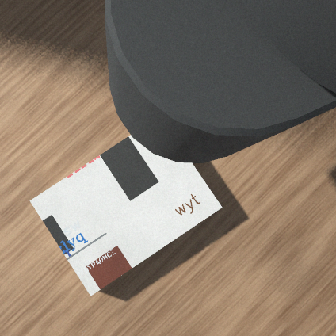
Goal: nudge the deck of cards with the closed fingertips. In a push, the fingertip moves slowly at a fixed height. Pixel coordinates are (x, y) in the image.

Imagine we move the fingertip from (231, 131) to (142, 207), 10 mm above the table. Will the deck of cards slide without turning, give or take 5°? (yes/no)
no
